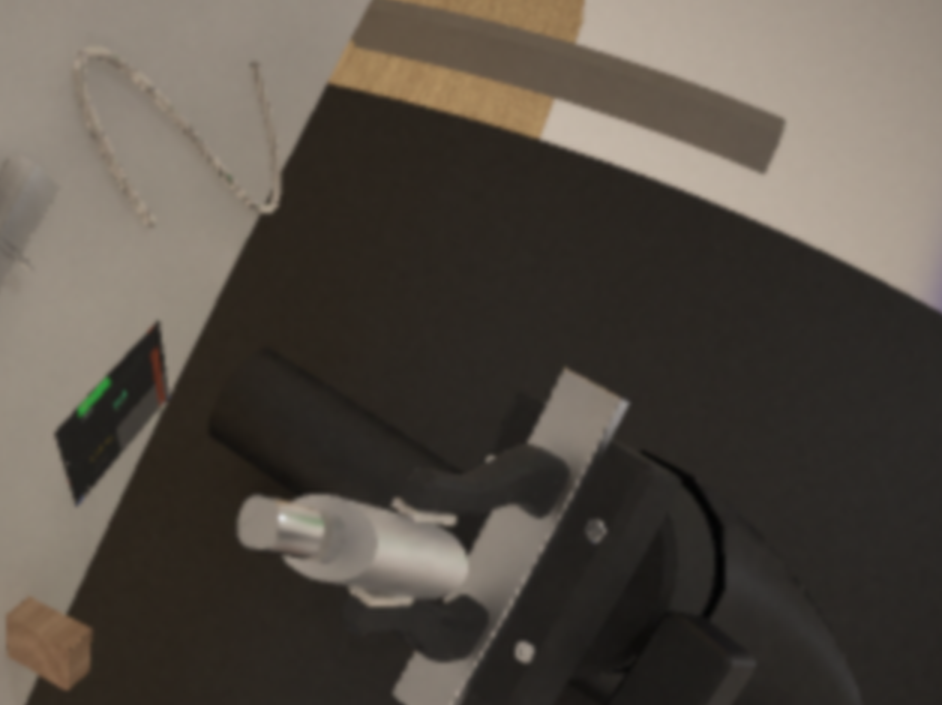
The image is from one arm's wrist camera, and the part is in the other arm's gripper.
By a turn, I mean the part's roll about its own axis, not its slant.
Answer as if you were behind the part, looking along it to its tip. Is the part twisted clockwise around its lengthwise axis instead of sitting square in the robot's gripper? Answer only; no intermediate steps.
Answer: Yes
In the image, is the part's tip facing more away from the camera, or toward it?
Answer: Toward
